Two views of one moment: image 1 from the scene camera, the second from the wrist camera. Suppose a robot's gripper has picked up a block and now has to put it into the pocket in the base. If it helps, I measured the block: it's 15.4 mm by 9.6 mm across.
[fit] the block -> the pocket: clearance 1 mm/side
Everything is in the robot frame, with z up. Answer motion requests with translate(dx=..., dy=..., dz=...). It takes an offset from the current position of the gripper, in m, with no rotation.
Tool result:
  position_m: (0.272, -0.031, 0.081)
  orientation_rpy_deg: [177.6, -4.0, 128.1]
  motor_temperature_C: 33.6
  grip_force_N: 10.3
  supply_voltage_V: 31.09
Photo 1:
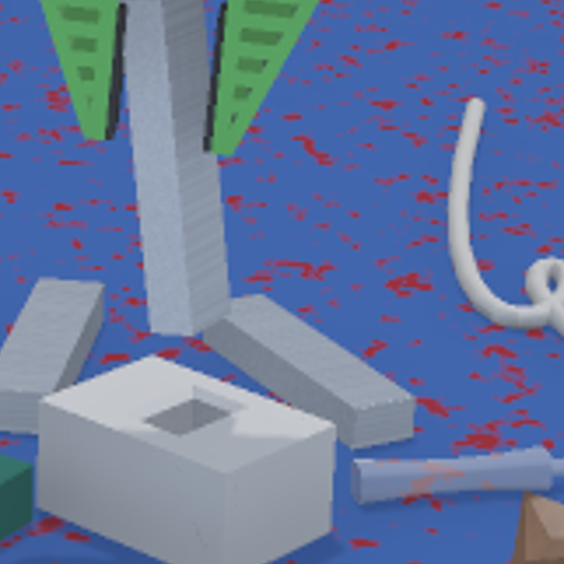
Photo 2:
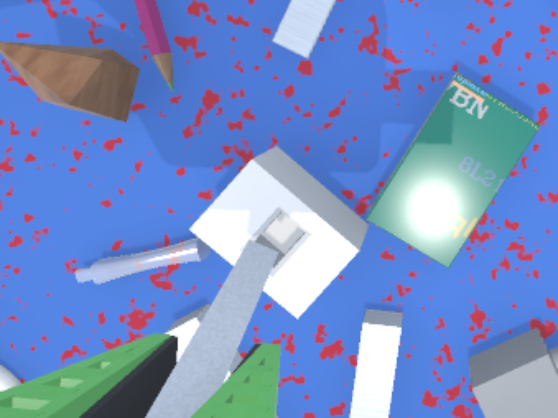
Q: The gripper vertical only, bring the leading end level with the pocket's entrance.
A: translate(dx=0.000, dy=0.000, dz=-0.019)
